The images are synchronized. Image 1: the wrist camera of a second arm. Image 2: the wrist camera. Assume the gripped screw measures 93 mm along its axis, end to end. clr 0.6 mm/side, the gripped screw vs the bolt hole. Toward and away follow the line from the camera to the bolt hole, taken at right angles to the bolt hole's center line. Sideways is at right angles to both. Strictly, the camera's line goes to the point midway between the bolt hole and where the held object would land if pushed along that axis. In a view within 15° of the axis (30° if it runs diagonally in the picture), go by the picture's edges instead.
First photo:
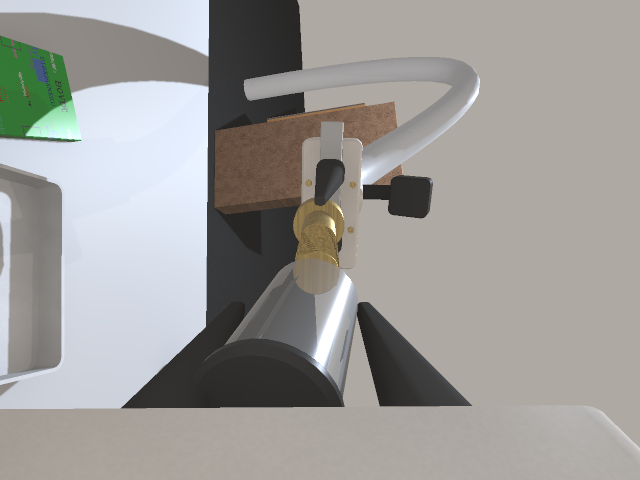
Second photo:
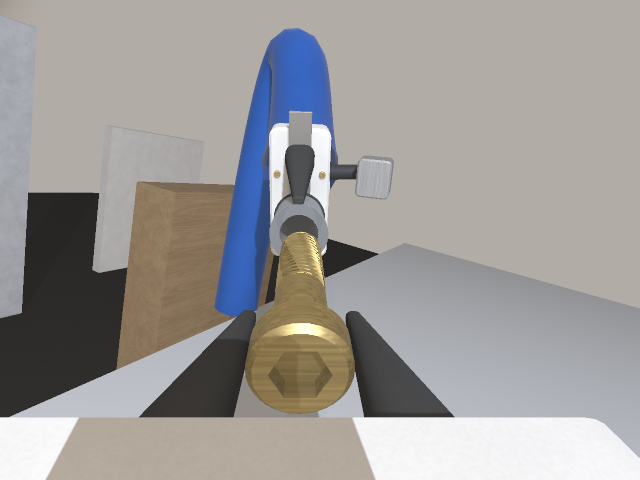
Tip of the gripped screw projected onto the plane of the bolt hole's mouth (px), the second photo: (300, 239)
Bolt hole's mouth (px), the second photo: (298, 234)
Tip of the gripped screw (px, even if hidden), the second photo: (300, 249)
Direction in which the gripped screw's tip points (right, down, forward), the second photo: [-0.04, -0.35, 0.94]
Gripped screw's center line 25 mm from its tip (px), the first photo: (317, 254)
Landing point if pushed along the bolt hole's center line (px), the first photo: (304, 297)

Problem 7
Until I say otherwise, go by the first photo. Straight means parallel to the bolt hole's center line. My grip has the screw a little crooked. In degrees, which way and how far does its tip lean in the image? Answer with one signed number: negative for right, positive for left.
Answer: -8°
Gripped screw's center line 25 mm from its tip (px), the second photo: (300, 271)
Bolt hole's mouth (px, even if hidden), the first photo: (313, 301)
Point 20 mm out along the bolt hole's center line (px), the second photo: (298, 241)
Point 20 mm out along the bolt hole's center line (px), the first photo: (321, 280)
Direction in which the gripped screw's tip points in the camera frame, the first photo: [-0.01, 0.28, -0.96]
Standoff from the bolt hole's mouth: 24.4 mm
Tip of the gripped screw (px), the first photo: (316, 273)

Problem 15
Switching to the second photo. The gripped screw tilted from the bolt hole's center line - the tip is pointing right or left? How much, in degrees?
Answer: 0 degrees

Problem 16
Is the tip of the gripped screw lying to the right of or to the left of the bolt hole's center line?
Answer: Right

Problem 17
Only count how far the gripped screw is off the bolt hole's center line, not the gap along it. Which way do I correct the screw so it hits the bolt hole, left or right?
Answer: left
